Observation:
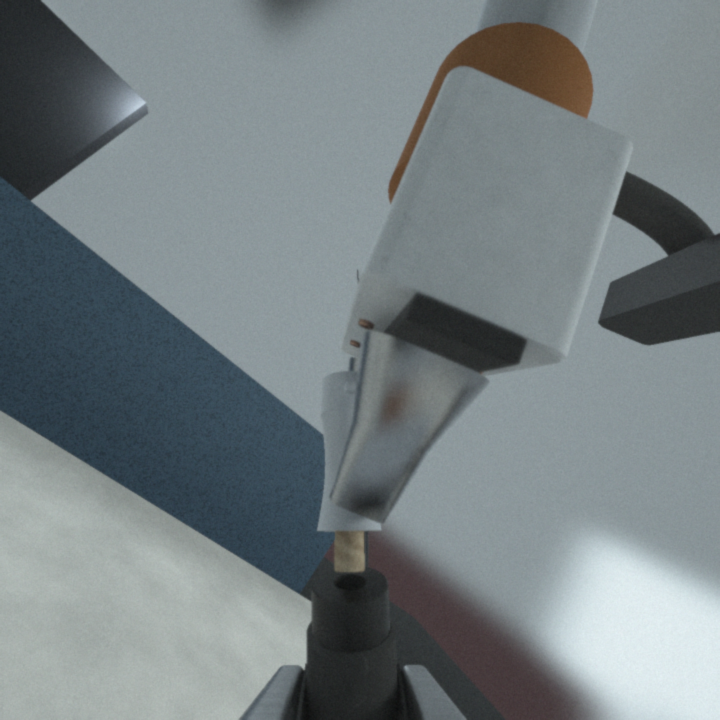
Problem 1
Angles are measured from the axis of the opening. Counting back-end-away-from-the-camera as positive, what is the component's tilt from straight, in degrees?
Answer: 20 degrees

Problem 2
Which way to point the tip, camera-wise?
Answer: Away from the camera.
